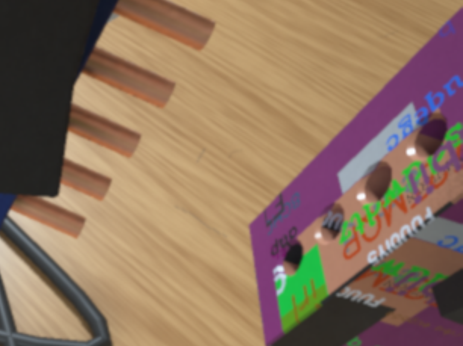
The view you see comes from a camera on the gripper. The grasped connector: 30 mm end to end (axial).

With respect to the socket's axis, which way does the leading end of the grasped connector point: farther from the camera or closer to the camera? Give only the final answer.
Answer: closer

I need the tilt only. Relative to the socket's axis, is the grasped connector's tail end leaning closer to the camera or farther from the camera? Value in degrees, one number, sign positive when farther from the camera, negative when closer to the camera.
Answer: 7.5

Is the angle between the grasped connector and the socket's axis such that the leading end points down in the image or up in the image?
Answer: down

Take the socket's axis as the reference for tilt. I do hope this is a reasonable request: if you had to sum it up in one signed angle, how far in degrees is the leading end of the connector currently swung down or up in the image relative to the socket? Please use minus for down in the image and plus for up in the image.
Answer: -6.2°

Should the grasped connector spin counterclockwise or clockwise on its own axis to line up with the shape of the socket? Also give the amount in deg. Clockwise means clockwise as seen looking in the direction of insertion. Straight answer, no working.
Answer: clockwise, 1.8°

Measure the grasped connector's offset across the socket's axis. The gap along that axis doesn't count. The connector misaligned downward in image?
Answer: Yes

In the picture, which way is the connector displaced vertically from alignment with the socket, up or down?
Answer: Down

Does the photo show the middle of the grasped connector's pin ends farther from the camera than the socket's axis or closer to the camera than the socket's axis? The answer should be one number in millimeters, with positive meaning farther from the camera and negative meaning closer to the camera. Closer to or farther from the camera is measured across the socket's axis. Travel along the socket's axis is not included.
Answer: 3.3

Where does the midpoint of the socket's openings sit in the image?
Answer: (374, 183)

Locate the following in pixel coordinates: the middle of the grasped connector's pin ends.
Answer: (134, 145)

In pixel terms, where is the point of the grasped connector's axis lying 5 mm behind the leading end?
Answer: (95, 128)

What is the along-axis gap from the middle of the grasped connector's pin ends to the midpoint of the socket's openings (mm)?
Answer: 27.4 mm

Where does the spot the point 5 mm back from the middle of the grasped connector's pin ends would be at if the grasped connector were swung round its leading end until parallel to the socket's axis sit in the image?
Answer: (94, 133)

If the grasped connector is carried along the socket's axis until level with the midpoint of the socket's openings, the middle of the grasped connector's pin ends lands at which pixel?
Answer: (343, 211)
